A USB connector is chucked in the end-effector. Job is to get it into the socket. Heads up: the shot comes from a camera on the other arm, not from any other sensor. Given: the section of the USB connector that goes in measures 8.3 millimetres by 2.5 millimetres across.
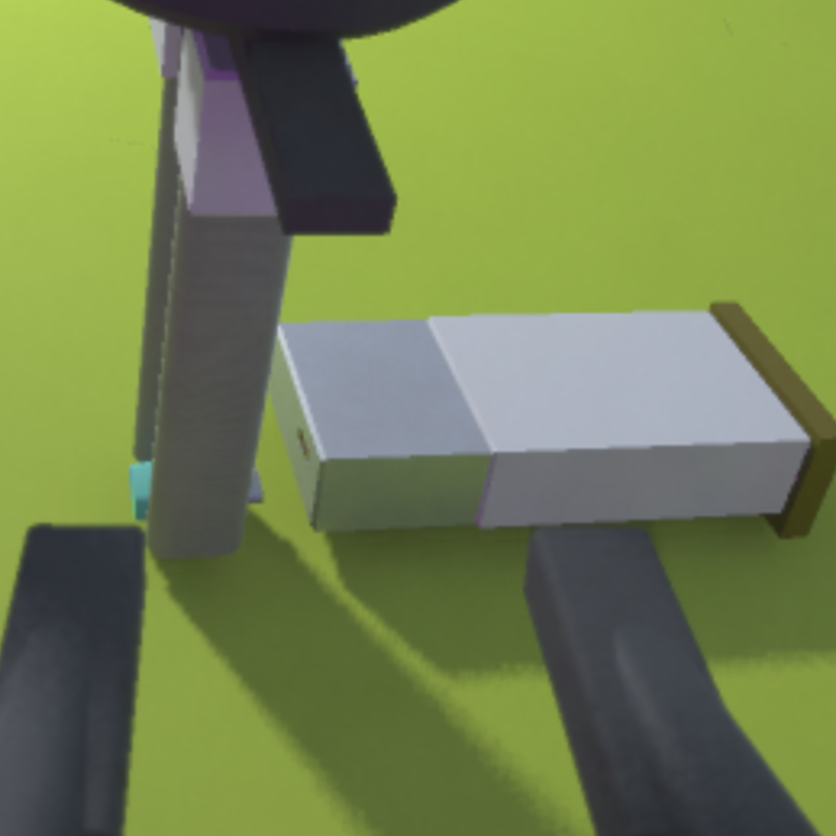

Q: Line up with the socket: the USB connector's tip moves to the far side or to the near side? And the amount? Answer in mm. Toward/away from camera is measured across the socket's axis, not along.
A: Hard to tell from this view: somewhere between 14.0 mm to the near side and 2.0 mm to the near side. I'd look again from closer, or from another side.

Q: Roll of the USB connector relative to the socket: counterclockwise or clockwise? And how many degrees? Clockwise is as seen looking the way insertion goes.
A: Unclear from this view: somewhere between 22 degrees clockwise and 14 degrees counterclockwise. A closer look or another angle would help.

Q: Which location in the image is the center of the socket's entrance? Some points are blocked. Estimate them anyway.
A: (303, 443)

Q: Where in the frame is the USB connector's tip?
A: (259, 486)

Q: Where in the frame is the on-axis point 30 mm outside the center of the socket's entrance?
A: (150, 449)

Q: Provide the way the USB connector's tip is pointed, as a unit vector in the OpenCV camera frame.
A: [0.99, -0.04, 0.17]

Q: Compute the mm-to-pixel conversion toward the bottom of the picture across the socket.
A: 5.1

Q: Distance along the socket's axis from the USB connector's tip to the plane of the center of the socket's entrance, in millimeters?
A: 8.0 mm

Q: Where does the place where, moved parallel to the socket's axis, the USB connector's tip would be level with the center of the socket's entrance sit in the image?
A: (299, 484)
